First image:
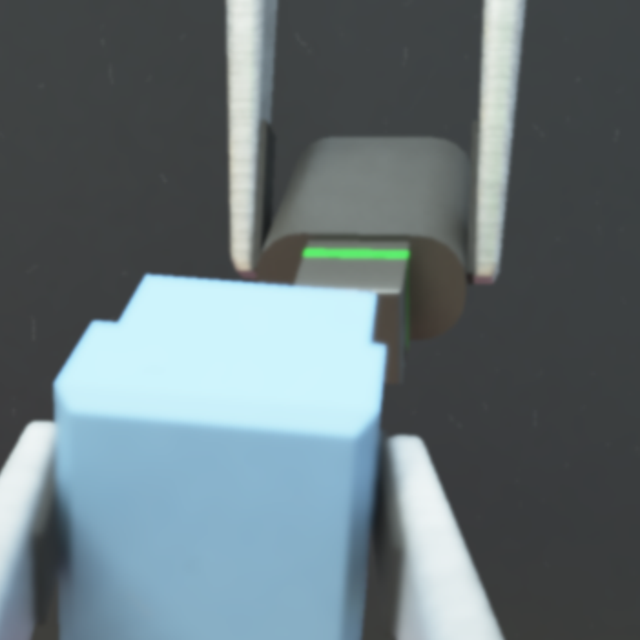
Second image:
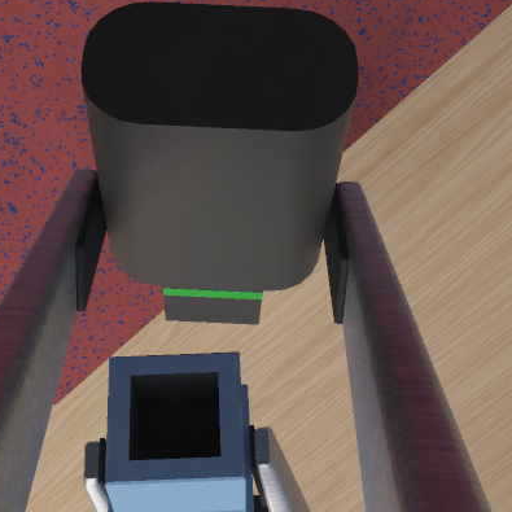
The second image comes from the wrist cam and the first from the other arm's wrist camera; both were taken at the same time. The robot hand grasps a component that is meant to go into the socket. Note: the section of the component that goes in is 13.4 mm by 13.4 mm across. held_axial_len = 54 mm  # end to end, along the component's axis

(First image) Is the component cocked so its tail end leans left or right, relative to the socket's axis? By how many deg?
Right, 1.2 degrees

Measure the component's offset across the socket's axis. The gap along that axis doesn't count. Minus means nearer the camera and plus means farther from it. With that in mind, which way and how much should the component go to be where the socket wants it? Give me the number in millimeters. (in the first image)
-5.4 mm

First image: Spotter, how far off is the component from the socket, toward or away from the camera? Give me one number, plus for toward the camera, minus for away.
-5.4 mm

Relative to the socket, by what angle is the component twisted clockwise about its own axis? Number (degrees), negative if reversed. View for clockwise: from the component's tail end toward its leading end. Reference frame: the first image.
4.4

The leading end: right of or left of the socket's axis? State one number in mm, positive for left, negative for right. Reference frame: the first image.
-8.8

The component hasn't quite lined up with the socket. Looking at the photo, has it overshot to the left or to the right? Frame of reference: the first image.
It has overshot to the right.

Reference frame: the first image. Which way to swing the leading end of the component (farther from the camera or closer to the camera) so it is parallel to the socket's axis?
Closer

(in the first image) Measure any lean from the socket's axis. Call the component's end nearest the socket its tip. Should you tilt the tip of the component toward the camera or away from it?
toward
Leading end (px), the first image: (347, 337)
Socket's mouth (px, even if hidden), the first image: (256, 388)
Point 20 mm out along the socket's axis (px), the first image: (277, 319)
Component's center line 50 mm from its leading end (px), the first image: (381, 193)
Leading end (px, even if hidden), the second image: (214, 282)
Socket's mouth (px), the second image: (174, 415)
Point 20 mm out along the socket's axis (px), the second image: (166, 364)
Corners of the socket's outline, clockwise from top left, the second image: (130, 375), (218, 371), (221, 456), (128, 460)
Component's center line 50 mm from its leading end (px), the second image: (219, 85)
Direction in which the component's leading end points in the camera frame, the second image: [-0.02, 0.49, 0.87]
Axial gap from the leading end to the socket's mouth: 33.1 mm
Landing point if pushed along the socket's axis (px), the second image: (219, 376)
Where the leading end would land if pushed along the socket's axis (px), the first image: (328, 453)

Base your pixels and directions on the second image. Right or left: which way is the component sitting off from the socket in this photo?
right

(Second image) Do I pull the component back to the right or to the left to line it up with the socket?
left

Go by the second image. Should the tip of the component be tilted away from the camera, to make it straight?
No
